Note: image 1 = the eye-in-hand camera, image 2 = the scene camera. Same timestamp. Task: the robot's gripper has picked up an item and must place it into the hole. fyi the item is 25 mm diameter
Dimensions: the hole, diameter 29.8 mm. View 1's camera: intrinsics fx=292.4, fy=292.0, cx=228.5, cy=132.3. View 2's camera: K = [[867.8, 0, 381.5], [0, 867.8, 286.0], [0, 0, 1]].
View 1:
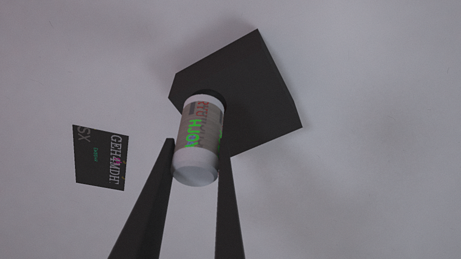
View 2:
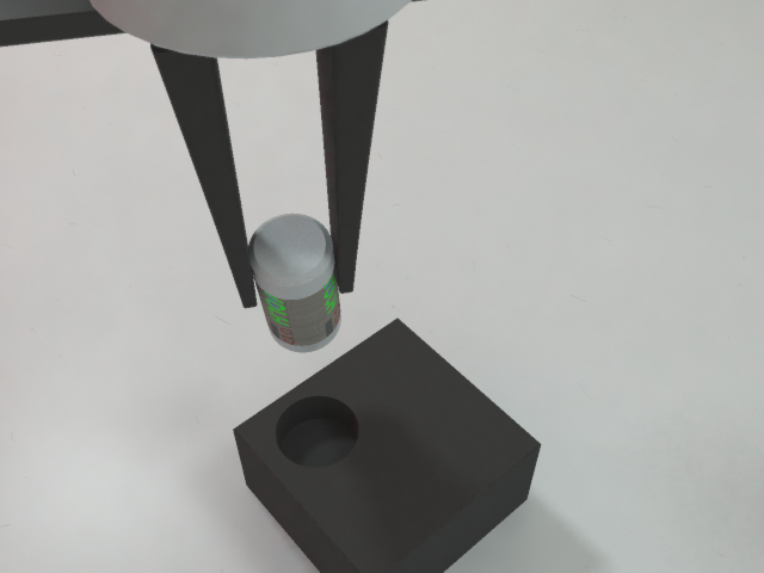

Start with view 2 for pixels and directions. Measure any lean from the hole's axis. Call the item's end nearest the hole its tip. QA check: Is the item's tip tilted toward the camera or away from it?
The tip is tilted 13° away from the camera.
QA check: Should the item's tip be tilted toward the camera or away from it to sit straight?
The tip should be tilted 13° toward the camera.
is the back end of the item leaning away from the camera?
no
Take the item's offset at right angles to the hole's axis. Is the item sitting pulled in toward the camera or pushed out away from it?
Pushed out away from the camera, 22 mm.
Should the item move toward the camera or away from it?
toward
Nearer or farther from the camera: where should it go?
nearer
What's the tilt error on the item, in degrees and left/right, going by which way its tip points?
2° right
